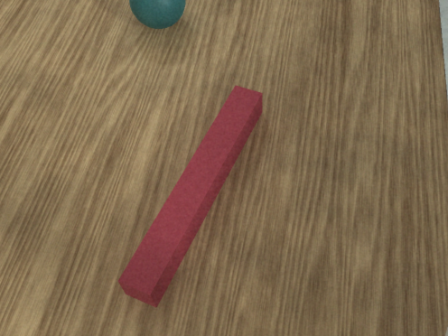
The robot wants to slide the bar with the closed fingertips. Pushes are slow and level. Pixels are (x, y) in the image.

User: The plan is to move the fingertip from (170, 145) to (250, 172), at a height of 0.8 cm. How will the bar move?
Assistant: It slides, and turns clockwise by about 30° (seen from above).
